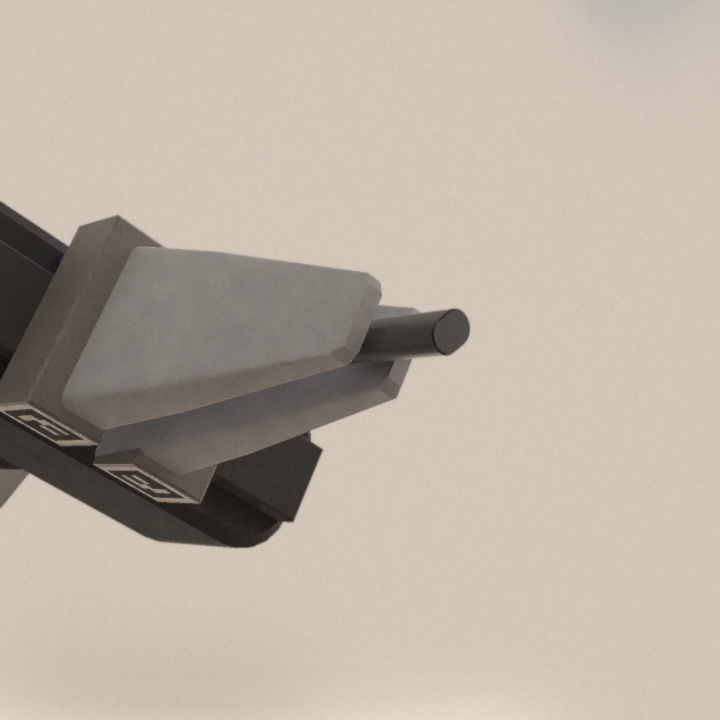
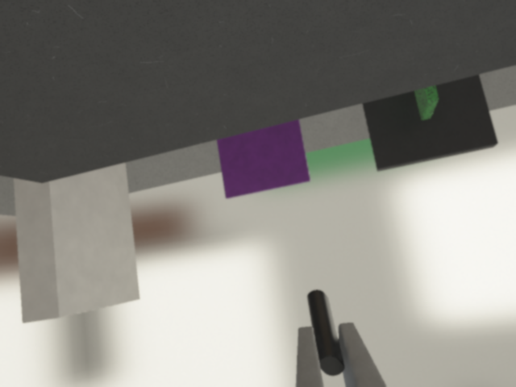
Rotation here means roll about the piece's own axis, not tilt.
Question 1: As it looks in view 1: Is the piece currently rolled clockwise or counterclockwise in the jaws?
Clockwise
